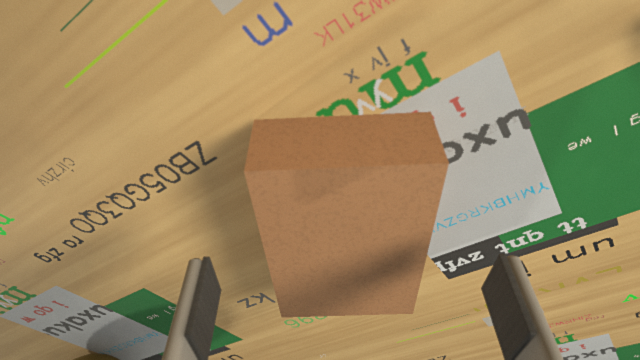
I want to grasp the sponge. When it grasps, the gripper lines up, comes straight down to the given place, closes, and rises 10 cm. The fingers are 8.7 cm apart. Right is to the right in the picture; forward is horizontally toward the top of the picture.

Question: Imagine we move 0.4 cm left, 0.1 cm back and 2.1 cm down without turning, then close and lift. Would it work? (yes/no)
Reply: yes

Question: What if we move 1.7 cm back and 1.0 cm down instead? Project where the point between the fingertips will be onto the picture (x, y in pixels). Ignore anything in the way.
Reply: [348, 273]
